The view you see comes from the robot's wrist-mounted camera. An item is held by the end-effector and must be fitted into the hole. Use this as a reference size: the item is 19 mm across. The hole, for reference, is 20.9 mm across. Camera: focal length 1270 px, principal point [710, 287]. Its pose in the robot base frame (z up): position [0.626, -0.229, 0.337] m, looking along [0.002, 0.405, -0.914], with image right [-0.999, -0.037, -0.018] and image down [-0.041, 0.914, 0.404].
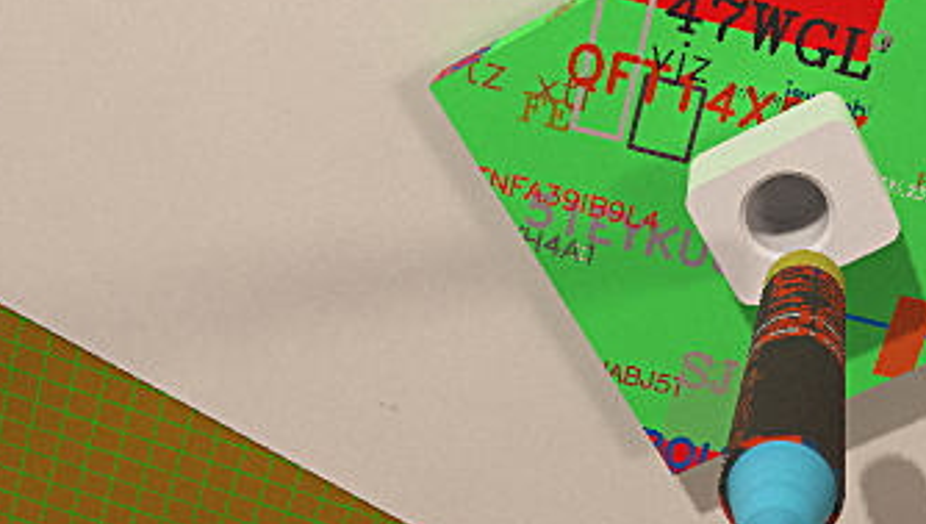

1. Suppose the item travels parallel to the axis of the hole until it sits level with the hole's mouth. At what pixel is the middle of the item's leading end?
[800, 250]
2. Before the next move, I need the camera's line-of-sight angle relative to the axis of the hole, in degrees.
21°
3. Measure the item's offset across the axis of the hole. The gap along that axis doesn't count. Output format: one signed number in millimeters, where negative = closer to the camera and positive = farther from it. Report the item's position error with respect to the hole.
9
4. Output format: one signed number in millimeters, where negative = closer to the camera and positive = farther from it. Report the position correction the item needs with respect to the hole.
-9
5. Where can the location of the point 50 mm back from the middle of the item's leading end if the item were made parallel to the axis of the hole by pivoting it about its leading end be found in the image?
[817, 391]
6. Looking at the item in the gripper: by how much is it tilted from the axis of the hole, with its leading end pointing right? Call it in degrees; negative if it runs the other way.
4
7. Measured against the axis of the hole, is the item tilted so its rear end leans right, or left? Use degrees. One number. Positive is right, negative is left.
-4
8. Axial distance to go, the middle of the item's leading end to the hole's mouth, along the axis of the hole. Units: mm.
23 mm
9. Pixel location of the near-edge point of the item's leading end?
[801, 253]
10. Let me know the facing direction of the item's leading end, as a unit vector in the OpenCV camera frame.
[0.10, -0.27, 0.96]
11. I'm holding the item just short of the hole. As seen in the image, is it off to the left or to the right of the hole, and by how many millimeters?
To the right, 2 mm
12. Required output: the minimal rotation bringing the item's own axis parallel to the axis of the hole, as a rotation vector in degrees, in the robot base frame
[-8, -5, 0]
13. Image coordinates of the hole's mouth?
[787, 217]
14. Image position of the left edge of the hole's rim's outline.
[745, 222]
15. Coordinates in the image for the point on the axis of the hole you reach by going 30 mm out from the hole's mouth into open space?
[792, 264]
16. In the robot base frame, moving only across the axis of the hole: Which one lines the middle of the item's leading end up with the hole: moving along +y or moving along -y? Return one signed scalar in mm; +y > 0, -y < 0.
-9
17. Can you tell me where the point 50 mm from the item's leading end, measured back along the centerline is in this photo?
[796, 358]
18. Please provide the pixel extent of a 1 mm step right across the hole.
4.1
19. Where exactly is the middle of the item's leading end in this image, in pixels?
[805, 288]
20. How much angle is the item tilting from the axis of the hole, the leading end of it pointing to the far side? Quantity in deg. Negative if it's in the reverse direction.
8
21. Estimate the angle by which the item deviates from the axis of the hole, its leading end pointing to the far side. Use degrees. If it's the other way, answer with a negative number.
8
